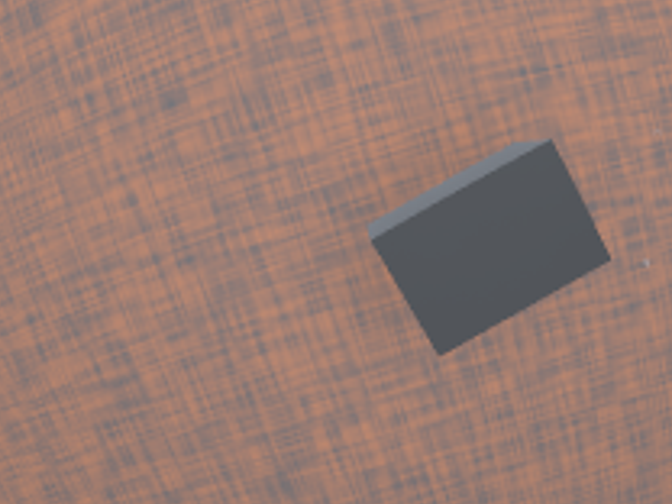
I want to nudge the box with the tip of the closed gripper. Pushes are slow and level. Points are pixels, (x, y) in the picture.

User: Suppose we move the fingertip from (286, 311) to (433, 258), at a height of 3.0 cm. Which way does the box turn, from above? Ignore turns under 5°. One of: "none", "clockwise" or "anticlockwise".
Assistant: none

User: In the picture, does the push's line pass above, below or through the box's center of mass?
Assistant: Through it

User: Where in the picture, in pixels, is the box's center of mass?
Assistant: (480, 239)

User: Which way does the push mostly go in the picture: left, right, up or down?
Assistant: right
